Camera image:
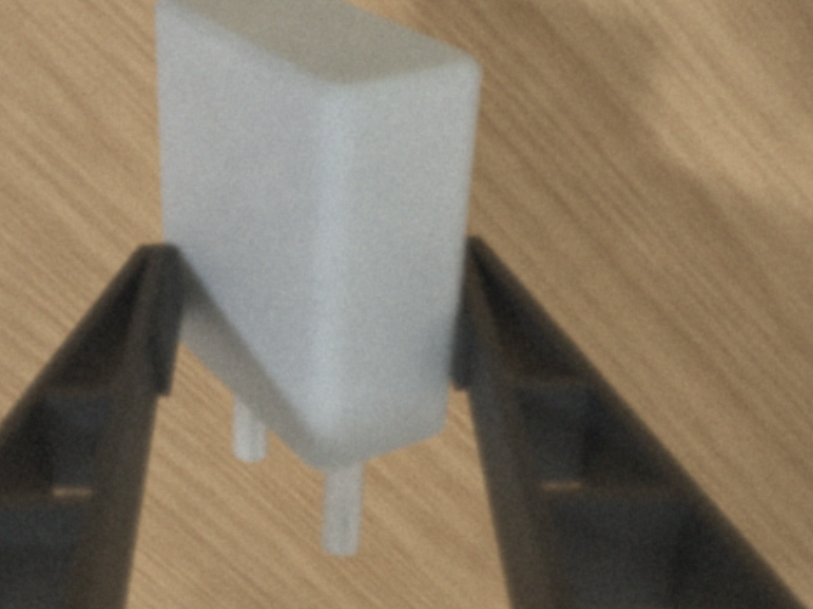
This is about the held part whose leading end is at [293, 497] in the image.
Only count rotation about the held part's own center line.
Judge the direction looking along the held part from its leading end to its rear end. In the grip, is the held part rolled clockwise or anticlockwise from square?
Clockwise
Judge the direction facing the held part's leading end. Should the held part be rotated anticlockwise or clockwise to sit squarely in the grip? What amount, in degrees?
Anticlockwise, 31°
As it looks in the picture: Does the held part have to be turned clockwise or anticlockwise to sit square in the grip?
Clockwise
